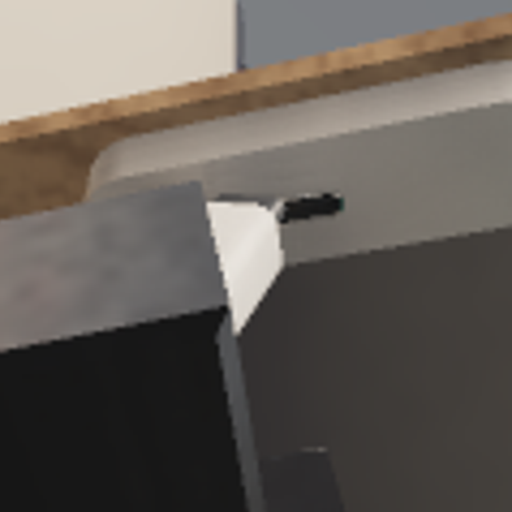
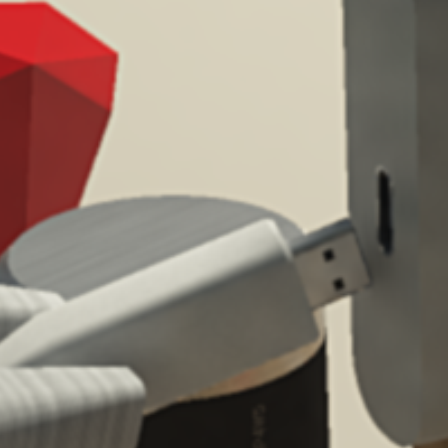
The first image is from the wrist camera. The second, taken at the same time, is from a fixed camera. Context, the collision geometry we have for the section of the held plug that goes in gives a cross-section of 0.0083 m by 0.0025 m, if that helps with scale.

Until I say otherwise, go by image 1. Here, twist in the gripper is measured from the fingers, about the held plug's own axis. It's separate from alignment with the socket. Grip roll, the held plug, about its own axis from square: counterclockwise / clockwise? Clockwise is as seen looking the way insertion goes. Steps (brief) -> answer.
Across its tip, its midline runs from (216, 201) to (285, 206)
Square in the fingers, that would run from (215, 198) to (286, 209)
So it's rolled about 6° counterclockwise
=> counterclockwise
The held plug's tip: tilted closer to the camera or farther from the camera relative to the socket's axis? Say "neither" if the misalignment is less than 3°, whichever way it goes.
farther
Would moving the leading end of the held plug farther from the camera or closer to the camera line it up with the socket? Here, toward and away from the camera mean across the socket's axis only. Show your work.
Image 1: tip at (250, 204), socket at (301, 208)
Image 2: tip at (360, 251), socket at (385, 211)
Let g be the gap along the axis, d the offset away from image 1's camera, and s the offset to the right in image 1
s ≈ -5.6 mm
In image 1 it looks -0.6 mm out along the axis: 0.6 g + 0.8 d + 0.03 s = -0.6
In image 2 it looks 3.2 mm out along the axis: 0.92 g - 0.31 d - 0.25 s = 3.2
Solving: g = 1.4 mm, d = -1.6 mm
=> farther
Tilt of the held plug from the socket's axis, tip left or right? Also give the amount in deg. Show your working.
Tip at (250, 204)
10 mm back along its center line: (216, 249)
If it were straight, that would be at (247, 261)
The difference has a component of 31.9 px left
At about 9.72 px/mm, that's 31.9 / 9.72 = 3.3 mm
Its rear end leans asin(3.3 / 10) = 19° that way, so its tip points right
=> right, 19°
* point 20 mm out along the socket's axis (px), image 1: (302, 331)
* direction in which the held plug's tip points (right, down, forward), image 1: [0.42, -0.48, 0.77]
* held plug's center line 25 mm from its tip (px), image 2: (129, 348)
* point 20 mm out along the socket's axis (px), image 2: (198, 249)
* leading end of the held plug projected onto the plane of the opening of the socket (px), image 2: (373, 248)
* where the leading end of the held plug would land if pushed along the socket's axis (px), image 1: (250, 196)
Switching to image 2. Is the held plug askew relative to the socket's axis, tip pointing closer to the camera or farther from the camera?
closer
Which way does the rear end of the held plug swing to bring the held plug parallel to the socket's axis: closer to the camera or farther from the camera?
closer
